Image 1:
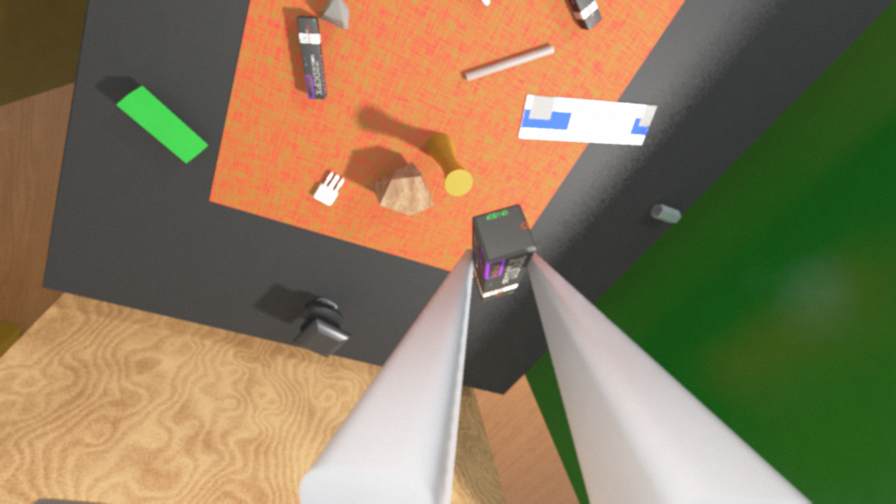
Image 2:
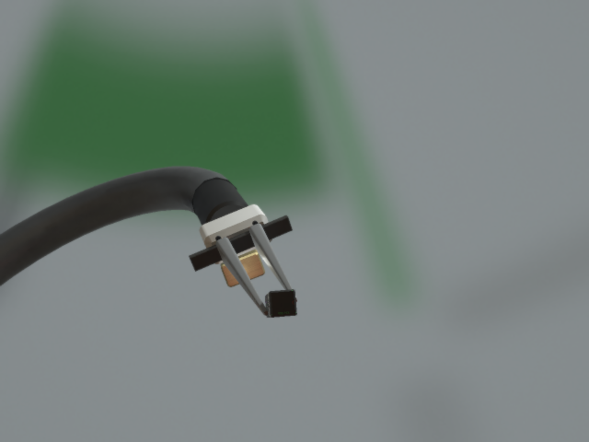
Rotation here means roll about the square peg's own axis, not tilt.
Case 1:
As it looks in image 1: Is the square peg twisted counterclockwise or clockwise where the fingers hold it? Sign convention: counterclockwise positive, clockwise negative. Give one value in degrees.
19
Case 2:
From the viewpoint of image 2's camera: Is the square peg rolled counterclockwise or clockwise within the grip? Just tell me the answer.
Clockwise
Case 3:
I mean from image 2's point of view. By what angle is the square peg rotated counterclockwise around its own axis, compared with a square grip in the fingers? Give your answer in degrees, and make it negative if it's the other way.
-19
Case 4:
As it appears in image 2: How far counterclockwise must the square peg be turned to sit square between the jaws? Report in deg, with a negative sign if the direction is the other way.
19
